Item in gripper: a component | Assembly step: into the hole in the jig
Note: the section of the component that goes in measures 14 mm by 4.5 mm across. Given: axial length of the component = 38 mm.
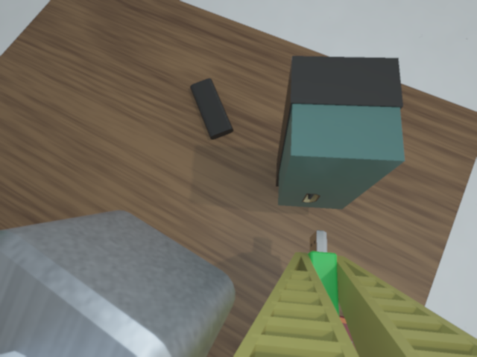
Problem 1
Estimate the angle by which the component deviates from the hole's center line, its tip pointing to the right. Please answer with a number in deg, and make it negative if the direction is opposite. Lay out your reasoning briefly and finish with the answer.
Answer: Tip at [318, 234]
10 mm back along its center line: [318, 257]
If it were straight, that would be at [318, 257]
The difference has a component of 0.5 px to the right
At about 2.47 px/mm, that's 0.5 / 2.47 = 0.2 mm
Its back end leans asin(0.2 / 10) = 1° that way, so its tip points to the left
Answer: -1

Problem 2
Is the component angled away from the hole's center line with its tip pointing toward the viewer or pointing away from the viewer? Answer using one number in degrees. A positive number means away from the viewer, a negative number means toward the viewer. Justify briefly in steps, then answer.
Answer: If it were straight, the component would be seen about 82° from end-on
It's seen about 77° from end-on
Its back end leans 82 - 77 = 5° toward the viewer, so its tip points away from the viewer
Answer: 5

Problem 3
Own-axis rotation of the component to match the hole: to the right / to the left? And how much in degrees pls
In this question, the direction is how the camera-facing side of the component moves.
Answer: left, 3°
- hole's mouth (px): [311, 198]
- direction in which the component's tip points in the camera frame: [0.09, -0.92, 0.39]

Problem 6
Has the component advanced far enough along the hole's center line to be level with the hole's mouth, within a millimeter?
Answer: no
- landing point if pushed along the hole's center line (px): [318, 198]
